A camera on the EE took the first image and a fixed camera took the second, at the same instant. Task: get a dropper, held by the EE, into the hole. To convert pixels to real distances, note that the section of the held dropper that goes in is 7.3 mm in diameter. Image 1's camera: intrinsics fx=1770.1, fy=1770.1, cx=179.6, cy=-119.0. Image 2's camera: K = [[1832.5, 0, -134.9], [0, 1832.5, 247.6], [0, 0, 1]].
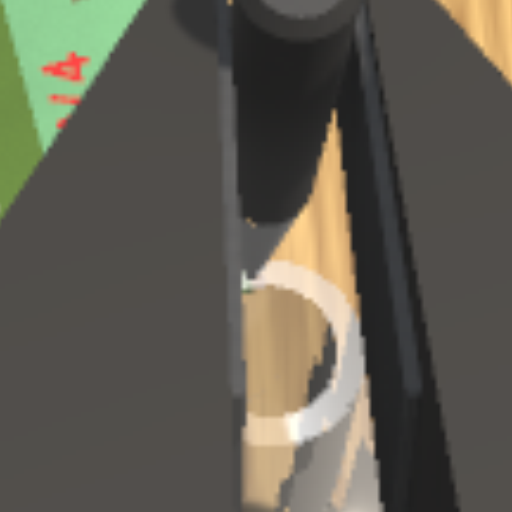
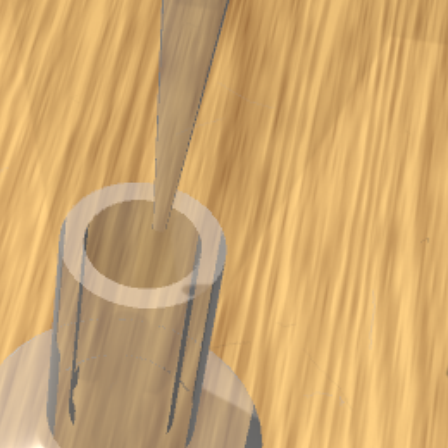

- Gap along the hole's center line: 8.4 mm
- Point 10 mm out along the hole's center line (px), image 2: (150, 185)

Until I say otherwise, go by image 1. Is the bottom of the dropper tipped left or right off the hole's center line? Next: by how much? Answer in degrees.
Left, 1°

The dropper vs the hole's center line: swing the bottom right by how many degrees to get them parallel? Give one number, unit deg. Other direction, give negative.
1

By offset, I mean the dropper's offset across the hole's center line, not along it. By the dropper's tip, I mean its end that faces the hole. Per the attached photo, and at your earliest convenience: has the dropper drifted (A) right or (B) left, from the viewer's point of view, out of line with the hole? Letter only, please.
B
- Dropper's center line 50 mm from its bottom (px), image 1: (276, 118)
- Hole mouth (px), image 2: (142, 243)

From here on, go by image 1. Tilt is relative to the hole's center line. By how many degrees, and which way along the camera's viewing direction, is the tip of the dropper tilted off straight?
11° away from the camera

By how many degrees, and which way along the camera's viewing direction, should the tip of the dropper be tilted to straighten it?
11° toward the camera

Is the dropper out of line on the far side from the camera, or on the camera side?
On the far side from the camera, 4.3 mm.

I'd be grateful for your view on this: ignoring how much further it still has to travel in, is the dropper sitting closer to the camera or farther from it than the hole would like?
farther
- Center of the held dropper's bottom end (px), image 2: (159, 227)
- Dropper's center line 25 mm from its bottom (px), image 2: (189, 35)
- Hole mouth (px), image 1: (268, 349)
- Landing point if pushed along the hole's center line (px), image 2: (152, 276)
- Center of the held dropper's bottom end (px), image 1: (251, 272)
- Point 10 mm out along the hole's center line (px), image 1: (273, 310)
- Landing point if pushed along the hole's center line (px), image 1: (248, 306)
